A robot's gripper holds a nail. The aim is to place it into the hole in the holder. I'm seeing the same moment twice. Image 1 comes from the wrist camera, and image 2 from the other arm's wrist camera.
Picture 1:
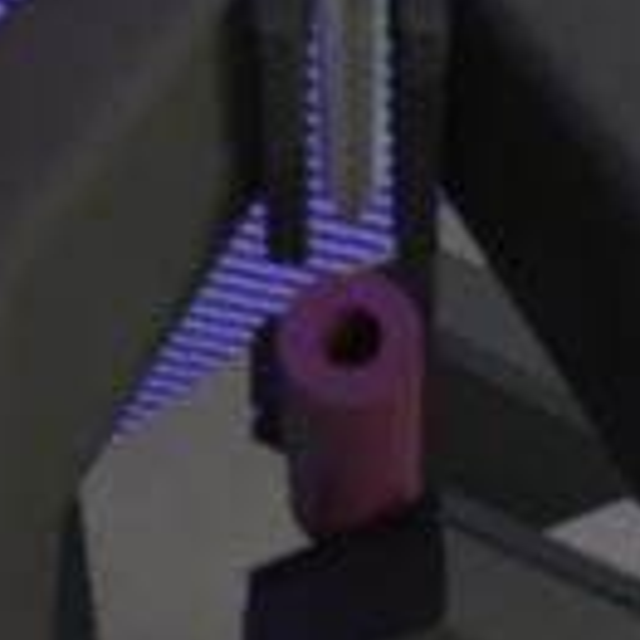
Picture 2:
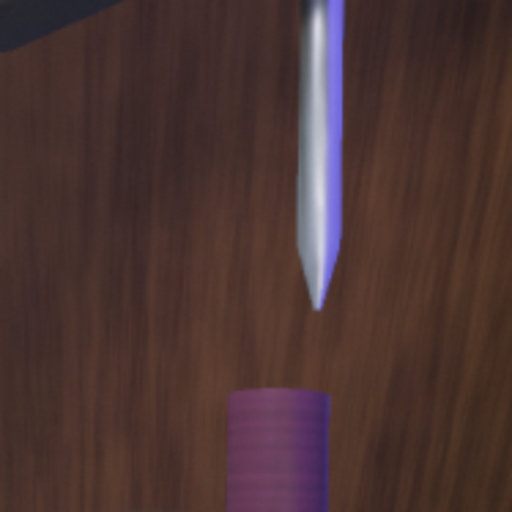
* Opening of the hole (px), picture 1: (350, 336)
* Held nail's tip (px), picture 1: (351, 225)
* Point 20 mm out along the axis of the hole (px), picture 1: (348, 190)
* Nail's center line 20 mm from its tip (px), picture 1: (349, 65)
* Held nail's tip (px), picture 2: (317, 310)
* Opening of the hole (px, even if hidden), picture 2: (278, 396)
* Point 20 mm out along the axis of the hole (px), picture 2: (281, 204)
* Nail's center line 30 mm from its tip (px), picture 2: (321, 24)
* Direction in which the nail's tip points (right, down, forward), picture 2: [-0.02, 1.00, -0.03]
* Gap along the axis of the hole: 8.9 mm
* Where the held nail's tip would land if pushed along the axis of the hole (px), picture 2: (316, 396)
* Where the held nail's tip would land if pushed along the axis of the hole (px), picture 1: (352, 287)
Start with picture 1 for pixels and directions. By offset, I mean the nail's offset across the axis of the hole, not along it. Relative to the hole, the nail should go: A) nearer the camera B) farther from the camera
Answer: A
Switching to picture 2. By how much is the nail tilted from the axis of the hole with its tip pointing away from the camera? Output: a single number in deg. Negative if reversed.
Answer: 0
